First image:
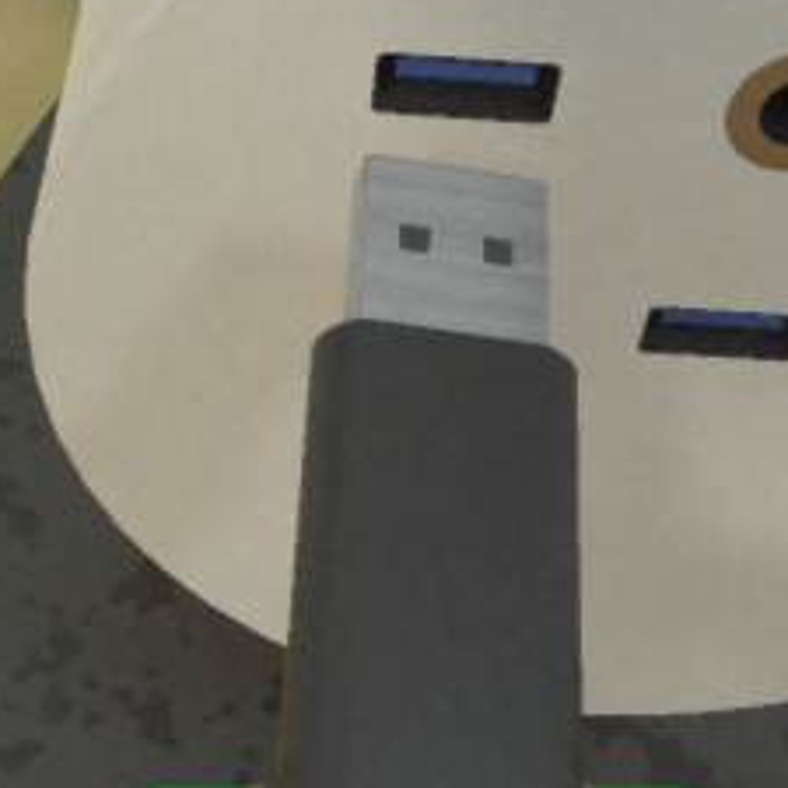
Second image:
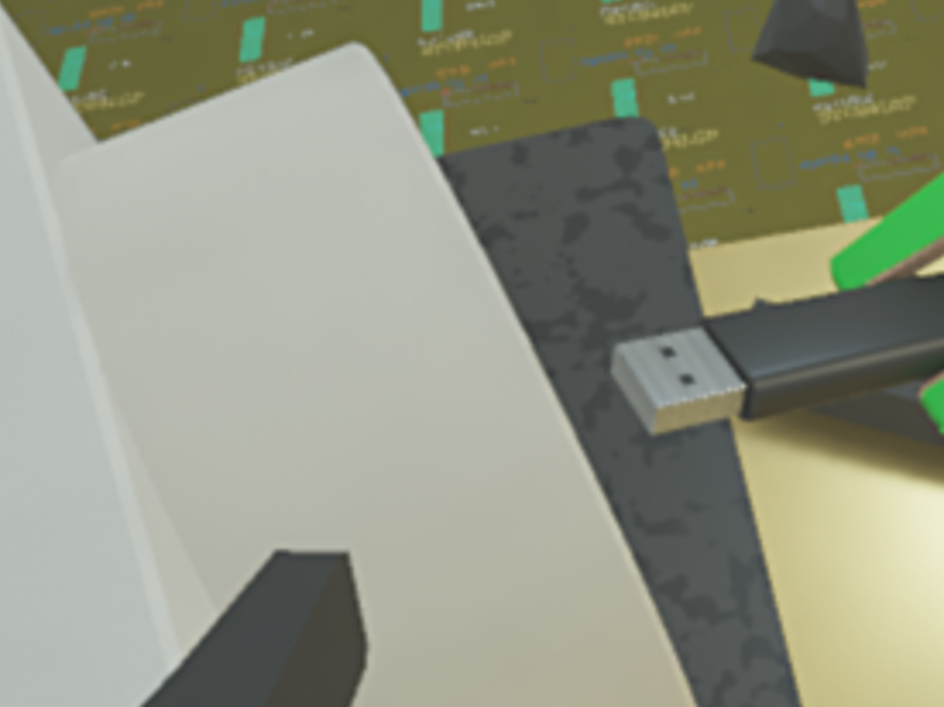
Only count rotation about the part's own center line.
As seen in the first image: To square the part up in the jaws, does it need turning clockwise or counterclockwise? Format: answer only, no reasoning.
Counterclockwise
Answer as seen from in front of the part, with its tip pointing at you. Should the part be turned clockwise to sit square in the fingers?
Yes
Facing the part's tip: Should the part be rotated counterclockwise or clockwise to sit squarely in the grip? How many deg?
11 degrees clockwise
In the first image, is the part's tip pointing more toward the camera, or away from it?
Away
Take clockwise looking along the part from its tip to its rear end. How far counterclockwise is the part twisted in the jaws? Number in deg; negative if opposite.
11
